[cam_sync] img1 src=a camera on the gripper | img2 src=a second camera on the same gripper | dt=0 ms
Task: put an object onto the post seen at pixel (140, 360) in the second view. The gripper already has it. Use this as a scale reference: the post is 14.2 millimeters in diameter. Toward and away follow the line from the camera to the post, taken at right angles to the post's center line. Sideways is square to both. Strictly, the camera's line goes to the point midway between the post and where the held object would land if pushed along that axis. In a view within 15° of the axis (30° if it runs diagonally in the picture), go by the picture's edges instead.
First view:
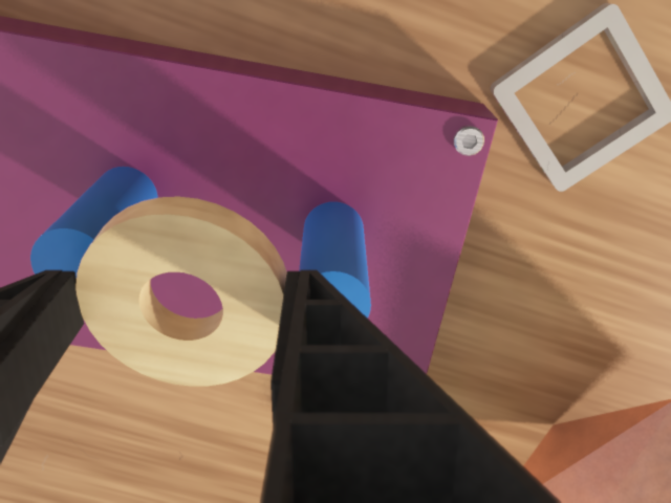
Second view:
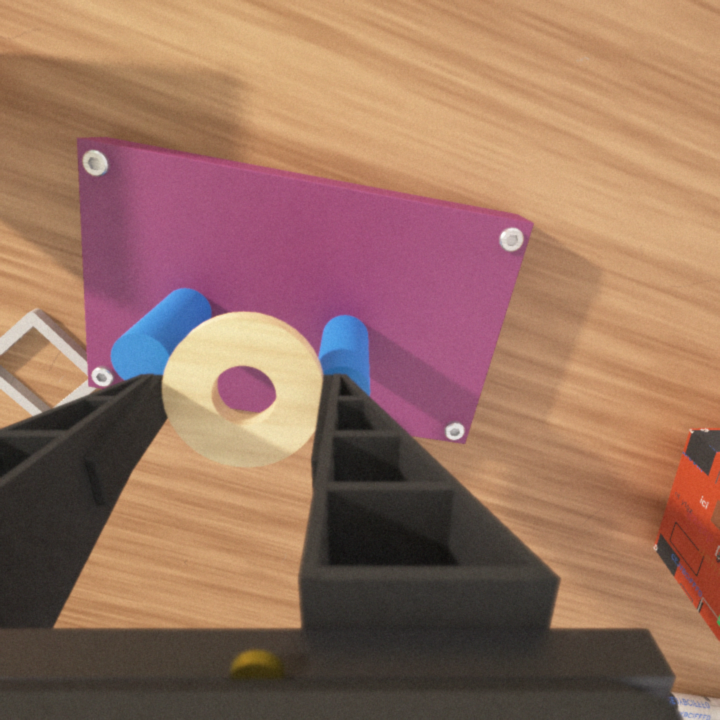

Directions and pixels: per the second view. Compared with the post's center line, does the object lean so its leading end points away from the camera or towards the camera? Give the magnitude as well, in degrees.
8° away
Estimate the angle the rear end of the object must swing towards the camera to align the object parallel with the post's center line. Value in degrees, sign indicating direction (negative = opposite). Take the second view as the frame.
-8
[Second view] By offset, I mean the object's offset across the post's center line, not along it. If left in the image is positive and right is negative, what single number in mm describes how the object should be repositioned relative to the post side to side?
+24 mm
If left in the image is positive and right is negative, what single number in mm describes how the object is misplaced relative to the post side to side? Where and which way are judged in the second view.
-24 mm
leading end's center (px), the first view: (190,285)
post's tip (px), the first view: (333,305)
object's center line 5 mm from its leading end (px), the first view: (183,302)
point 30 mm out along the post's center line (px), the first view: (332,404)
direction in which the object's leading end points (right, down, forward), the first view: [0.06, -0.52, 0.85]
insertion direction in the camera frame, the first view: [0.00, -0.41, 0.91]
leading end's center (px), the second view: (248,386)
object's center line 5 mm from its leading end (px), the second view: (245,393)
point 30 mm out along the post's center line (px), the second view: (77,427)
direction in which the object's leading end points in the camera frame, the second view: [-0.06, -0.30, 0.95]
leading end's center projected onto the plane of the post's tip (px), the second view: (250,381)
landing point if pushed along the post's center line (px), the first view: (193,279)
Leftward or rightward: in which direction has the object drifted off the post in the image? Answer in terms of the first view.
Leftward
